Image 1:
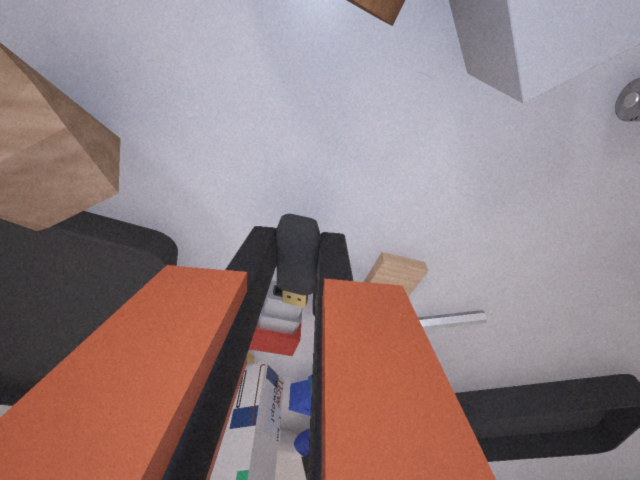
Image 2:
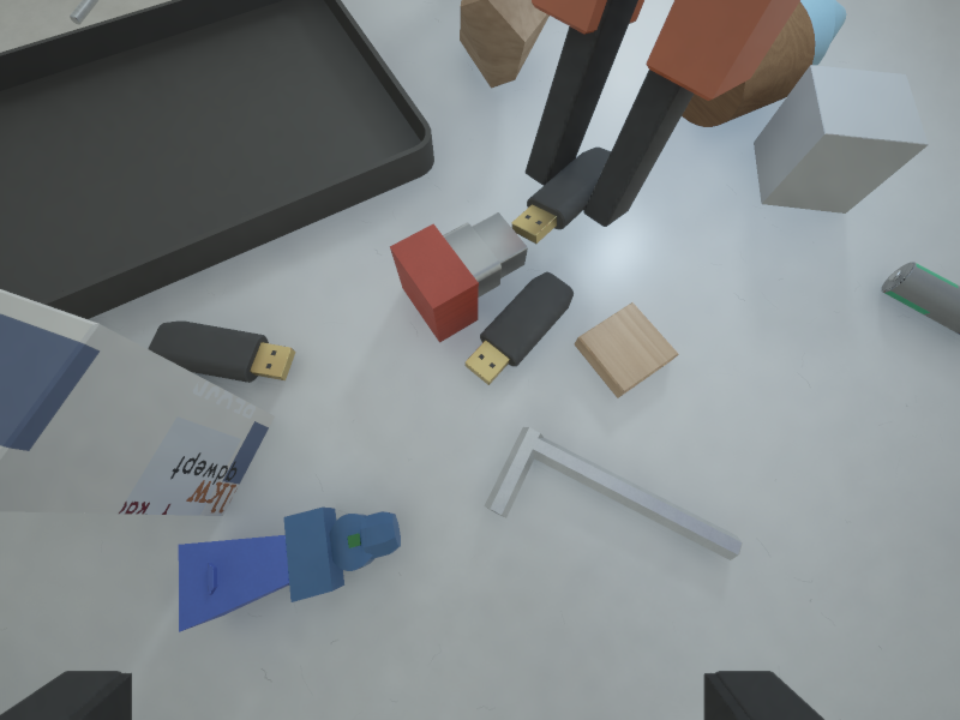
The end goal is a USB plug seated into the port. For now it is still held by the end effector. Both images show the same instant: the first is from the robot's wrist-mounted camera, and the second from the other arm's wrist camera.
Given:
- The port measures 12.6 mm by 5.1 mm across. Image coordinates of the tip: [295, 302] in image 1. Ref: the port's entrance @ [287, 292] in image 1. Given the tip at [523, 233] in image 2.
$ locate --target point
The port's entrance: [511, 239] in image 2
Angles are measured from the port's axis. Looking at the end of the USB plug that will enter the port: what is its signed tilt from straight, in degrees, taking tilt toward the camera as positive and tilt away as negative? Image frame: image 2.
7°
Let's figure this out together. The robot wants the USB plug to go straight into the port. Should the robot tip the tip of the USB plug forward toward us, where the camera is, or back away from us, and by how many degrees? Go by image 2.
Back away from us, 7 degrees.
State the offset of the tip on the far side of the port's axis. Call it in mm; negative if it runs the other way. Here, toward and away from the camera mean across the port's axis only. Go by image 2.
-7.9
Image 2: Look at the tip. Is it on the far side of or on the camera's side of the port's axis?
camera's side
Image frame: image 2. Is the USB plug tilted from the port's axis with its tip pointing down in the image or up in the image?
down
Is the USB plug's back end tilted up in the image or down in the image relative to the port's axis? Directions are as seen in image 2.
up
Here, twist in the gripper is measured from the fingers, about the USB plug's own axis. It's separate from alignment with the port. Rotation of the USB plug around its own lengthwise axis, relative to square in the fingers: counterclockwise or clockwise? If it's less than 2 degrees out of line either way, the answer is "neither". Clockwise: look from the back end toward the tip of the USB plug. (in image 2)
clockwise
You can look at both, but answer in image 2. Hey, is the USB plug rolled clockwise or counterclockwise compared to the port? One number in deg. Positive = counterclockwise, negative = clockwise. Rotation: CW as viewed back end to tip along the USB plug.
-14
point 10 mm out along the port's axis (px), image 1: [291, 280]
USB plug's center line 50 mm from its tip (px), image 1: [298, 222]
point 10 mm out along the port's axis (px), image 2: [532, 227]
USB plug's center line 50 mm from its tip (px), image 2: [606, 159]
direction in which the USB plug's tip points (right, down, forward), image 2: [-0.69, 0.67, -0.27]
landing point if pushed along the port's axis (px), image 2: [519, 235]
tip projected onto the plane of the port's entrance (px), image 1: [294, 304]
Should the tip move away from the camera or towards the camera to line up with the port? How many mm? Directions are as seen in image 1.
away, 5.6 mm
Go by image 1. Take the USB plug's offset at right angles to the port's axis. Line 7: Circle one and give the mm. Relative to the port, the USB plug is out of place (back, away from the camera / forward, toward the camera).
Forward, toward the camera, 5.6 mm
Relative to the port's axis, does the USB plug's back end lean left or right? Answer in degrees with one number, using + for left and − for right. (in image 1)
13
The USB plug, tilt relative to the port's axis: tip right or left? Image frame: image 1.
right
